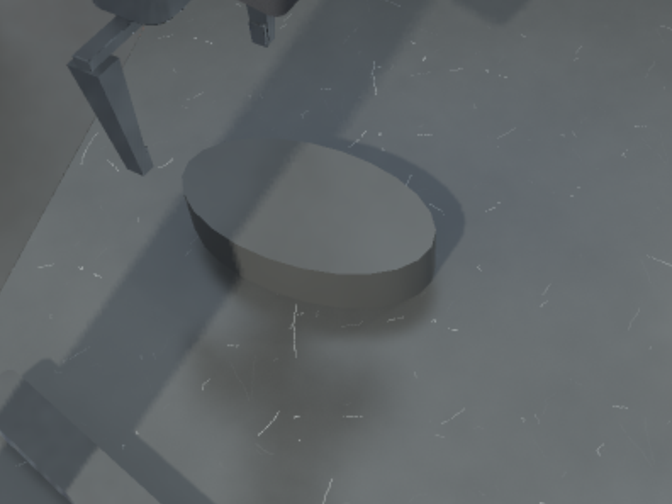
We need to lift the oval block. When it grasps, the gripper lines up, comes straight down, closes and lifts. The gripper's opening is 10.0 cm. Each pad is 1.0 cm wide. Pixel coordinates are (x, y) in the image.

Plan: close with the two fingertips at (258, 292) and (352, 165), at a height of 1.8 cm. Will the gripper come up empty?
No
